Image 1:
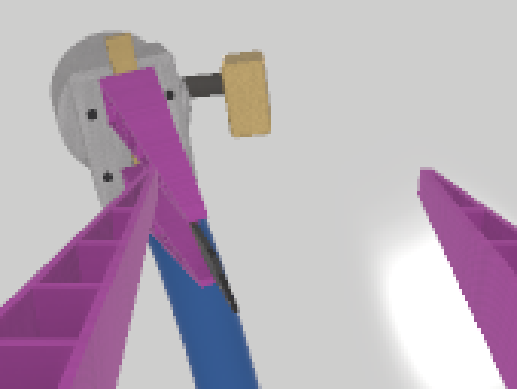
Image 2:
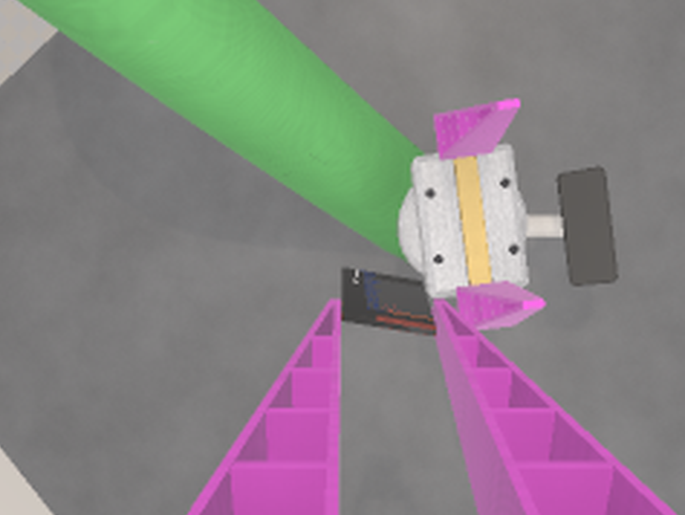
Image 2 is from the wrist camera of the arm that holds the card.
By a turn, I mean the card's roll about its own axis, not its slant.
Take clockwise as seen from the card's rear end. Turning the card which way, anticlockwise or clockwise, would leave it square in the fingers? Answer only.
Anticlockwise

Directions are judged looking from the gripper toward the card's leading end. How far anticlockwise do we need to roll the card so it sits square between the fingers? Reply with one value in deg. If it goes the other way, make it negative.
10.5
